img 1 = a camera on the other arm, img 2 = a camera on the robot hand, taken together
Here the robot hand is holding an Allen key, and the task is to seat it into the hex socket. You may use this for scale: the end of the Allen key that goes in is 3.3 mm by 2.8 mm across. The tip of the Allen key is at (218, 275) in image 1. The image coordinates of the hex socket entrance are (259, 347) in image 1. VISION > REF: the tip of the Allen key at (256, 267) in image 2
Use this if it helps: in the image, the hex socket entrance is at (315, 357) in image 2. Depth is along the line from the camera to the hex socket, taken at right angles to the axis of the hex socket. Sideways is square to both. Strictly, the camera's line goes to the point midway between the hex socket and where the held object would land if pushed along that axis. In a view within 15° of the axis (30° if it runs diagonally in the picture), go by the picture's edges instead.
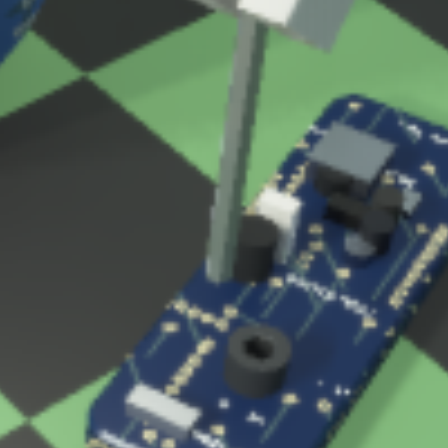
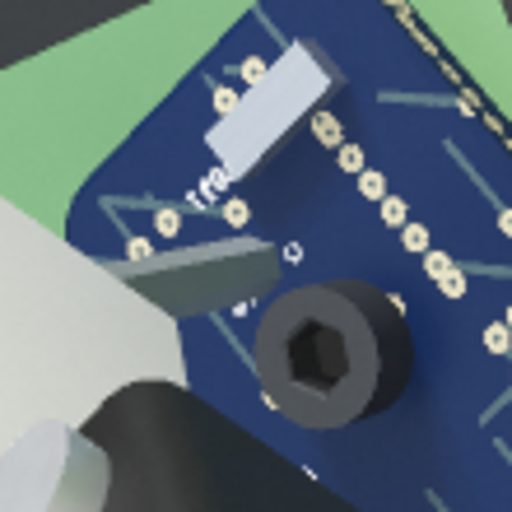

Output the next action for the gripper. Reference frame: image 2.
Tilt the Allen key's rear end 2° further from the camera, pivoting on its tip. Shift the Allen key 5.2 mm toward the bottom of the picture and 3.4 mm further from the camera. Then push it straight in.
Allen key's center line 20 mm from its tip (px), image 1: (238, 133)
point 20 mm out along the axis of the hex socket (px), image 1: (284, 222)
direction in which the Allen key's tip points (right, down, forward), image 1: [0.00, 0.64, 0.77]
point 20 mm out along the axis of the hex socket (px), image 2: (150, 401)
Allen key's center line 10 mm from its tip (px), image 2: (176, 284)
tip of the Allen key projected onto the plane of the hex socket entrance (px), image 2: (345, 248)
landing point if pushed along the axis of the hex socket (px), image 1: (207, 344)

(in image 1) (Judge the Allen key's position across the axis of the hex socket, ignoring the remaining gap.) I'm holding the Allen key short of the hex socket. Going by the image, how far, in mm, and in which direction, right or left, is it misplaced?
6.1 mm, left

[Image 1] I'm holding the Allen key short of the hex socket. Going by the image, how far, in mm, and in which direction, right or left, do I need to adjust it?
6.1 mm, right
